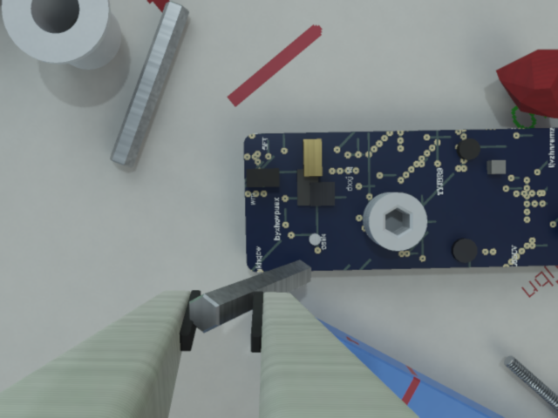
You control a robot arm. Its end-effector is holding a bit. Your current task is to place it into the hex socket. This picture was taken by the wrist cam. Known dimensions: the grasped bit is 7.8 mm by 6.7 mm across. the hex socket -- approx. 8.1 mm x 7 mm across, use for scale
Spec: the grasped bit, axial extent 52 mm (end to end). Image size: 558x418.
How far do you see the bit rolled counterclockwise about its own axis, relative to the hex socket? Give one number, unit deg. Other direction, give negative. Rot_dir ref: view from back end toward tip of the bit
-2
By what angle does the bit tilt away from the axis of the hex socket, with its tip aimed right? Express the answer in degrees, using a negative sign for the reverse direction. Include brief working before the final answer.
Tip at (300, 273)
50 mm back along its center line: (208, 311)
If it were straight, that would be at (314, 316)
The difference has a component of 105.8 px left
At about 5.2 px/mm, that's 105.8 / 5.2 = 20.3 mm
Its back end leans asin(20.3 / 50) = 24° that way, so its tip points right
=> 24
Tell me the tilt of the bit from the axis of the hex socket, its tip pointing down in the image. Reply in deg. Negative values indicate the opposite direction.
0
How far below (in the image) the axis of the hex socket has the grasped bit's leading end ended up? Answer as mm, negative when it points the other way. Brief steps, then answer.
Tip at (300, 273), hex socket at (398, 221)
Gap along the axis ≈ 1.3 mm
Pushed straight in, it lands at (300, 272)
Its miss has a component of 50.6 px down in the image
Scale that way ≈ 3.49 px/mm
Offset = 50.6 / 3.49 = 14.5 mm
=> 14.5
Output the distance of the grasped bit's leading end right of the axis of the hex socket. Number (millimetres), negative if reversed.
-27.9
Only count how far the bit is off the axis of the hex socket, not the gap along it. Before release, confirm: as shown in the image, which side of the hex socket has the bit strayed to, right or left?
Left
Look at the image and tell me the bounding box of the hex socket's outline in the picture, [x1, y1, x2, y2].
[385, 208, 410, 235]
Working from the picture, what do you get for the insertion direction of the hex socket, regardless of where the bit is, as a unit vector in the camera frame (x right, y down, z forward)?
[-0.01, -0.04, 1.00]
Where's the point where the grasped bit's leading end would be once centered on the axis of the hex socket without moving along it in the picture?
(399, 222)
